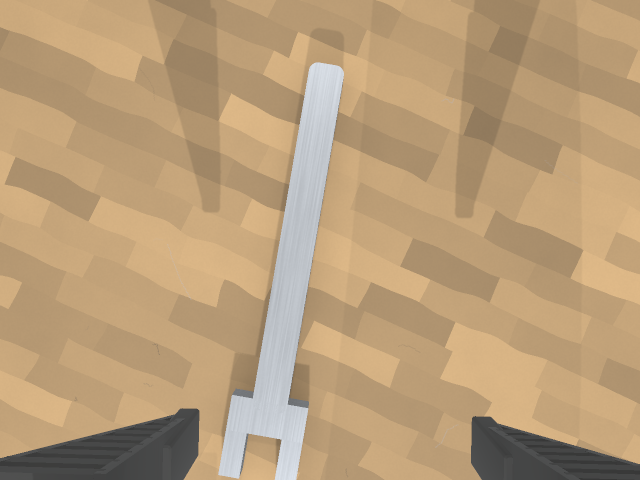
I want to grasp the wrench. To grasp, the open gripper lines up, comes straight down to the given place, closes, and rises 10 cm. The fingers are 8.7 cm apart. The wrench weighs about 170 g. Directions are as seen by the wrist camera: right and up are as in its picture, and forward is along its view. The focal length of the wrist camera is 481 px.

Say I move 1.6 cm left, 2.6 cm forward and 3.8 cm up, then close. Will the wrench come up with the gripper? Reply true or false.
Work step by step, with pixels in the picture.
Open fingertips: [173, 304] and [404, 309]
Their height above the table: 1.5 cm
Way in: clear.
Between the pads: nothing. They close 0.7 cm short of it.
Answer: false

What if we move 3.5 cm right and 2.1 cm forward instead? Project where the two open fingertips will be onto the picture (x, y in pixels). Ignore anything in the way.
[310, 409] and [549, 415]

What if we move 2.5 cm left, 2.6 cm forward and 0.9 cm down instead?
[149, 428] and [381, 434]

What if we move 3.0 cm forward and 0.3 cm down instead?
[218, 409] and [446, 416]
